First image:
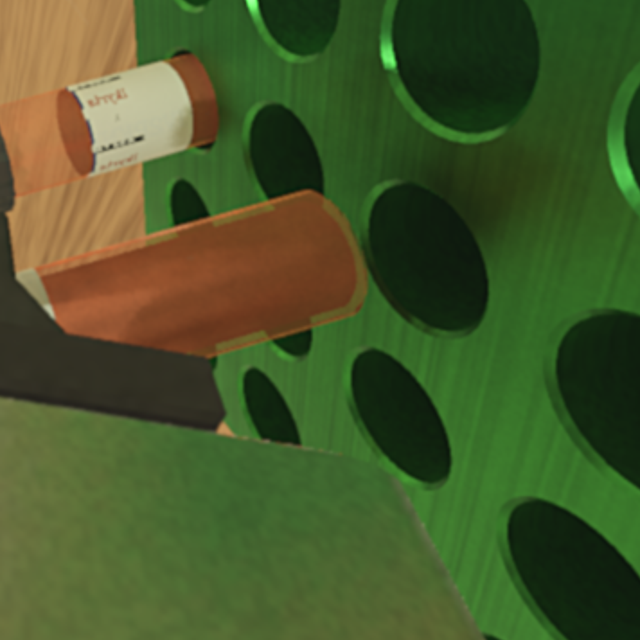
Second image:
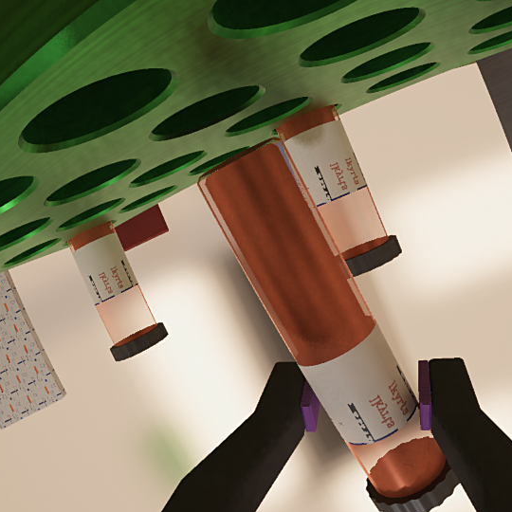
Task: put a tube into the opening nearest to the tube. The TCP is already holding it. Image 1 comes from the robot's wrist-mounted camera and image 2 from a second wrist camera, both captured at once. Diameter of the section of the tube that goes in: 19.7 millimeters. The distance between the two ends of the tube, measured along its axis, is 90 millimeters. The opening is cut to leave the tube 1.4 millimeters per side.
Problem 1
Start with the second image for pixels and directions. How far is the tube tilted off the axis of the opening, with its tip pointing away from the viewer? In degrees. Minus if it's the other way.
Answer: -4
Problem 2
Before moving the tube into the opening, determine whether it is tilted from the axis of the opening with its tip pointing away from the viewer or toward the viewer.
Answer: toward
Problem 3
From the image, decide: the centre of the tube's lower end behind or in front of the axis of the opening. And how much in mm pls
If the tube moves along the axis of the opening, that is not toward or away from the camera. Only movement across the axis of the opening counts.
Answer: behind, 6.2 mm
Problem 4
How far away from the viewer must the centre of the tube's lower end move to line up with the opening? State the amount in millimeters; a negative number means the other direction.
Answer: -6.2
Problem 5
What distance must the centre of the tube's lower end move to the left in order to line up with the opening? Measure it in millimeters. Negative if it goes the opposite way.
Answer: 2.2
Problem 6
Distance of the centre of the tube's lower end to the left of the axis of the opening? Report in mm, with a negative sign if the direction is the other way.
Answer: -2.2
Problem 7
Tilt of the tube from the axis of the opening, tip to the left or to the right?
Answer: left
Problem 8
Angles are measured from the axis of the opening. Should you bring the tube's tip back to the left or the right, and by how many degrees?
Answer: The right, 5°
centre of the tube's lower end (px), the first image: (331, 251)
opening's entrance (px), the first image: (417, 259)
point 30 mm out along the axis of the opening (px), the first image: (234, 318)
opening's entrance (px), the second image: (207, 114)
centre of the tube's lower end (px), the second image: (237, 157)
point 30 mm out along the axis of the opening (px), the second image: (266, 255)
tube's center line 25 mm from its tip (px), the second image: (293, 262)
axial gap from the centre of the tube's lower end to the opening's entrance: 9.5 mm
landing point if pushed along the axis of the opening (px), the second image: (220, 115)
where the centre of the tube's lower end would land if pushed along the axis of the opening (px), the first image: (385, 233)
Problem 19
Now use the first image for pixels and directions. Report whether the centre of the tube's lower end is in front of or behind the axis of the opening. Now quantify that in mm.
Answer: behind, 4.4 mm
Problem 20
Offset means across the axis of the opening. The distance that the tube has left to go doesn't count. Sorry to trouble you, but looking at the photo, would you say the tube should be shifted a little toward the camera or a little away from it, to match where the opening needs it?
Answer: toward
